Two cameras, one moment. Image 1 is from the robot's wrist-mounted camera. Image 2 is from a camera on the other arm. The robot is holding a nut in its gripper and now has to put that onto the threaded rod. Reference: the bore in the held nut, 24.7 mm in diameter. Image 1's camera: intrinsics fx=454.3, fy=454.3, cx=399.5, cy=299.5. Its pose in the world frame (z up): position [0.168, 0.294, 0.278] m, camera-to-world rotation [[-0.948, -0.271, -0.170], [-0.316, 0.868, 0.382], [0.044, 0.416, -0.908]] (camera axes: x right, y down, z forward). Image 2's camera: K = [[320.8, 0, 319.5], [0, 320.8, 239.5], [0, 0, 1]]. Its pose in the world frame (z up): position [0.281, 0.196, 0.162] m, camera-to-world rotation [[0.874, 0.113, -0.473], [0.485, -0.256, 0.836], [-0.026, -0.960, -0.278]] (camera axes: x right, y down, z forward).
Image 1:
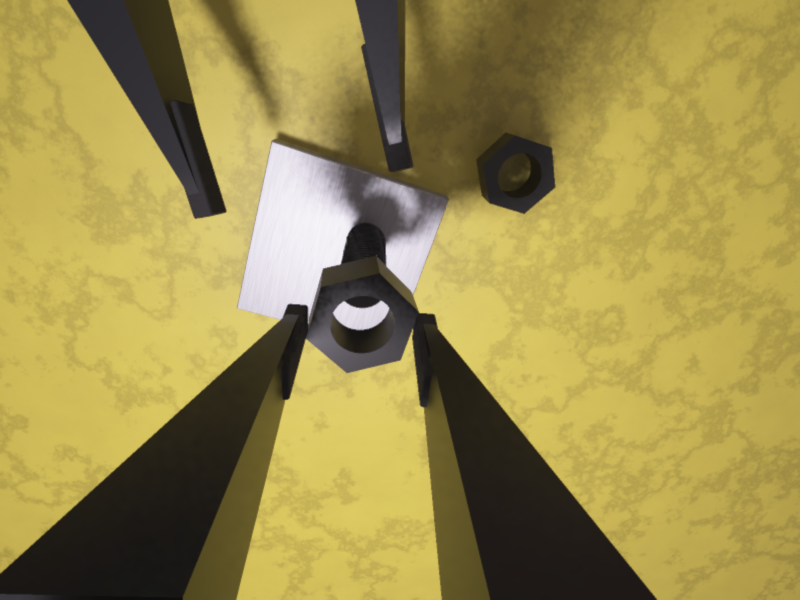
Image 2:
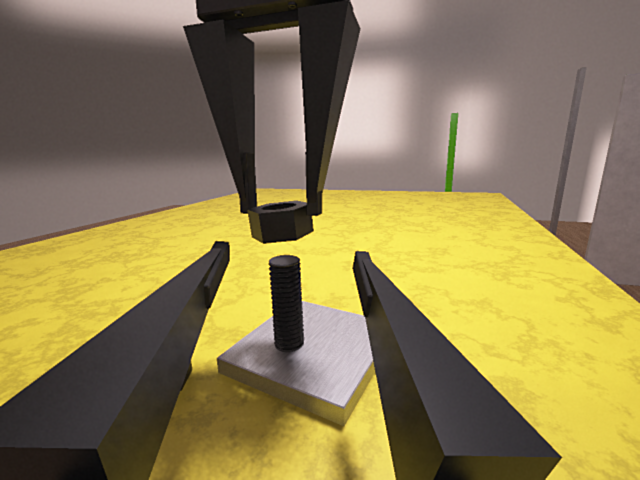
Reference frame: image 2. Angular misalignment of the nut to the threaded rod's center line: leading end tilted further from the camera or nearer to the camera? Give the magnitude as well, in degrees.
Nearer, 1°

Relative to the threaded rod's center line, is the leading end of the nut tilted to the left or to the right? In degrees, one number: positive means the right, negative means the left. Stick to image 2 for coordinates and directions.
4

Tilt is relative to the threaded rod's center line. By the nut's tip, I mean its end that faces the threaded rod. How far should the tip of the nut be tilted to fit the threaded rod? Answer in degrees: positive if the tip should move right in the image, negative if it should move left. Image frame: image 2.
-4°
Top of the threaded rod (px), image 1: (362, 286)
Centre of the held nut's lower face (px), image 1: (360, 303)
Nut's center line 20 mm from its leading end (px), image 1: (362, 325)
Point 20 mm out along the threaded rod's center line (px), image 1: (360, 305)
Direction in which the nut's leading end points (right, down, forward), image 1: [-0.12, -0.40, 0.91]
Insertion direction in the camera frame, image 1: [-0.04, -0.42, 0.91]
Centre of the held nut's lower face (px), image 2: (282, 234)
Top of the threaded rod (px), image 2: (284, 259)
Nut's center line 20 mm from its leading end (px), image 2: (279, 206)
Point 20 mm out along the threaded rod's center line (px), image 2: (282, 232)
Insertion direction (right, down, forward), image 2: [0.03, 0.96, 0.28]
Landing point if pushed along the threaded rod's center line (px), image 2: (284, 259)
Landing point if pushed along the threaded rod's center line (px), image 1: (362, 286)

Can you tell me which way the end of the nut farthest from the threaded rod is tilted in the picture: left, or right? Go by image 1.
Right

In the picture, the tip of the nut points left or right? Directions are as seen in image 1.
left
